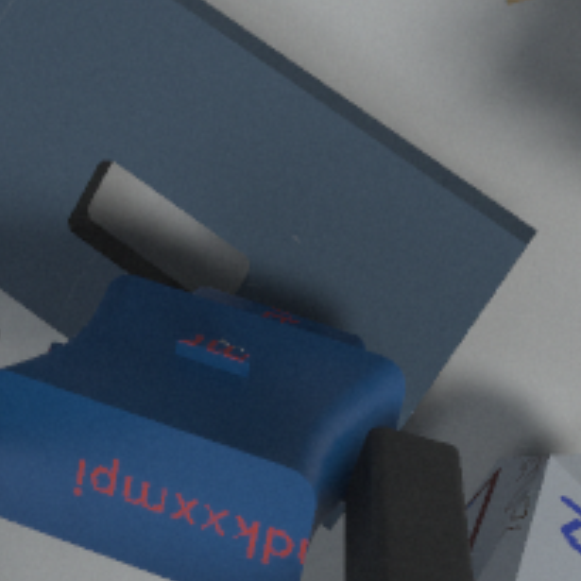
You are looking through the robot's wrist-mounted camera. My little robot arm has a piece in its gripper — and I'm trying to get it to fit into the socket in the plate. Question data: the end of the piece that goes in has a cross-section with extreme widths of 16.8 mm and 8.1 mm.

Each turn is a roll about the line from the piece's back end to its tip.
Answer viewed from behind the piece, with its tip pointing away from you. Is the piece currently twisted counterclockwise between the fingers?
Yes

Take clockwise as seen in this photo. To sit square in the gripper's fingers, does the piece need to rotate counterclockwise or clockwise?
Clockwise

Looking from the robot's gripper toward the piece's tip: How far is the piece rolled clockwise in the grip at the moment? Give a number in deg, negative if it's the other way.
-7.2
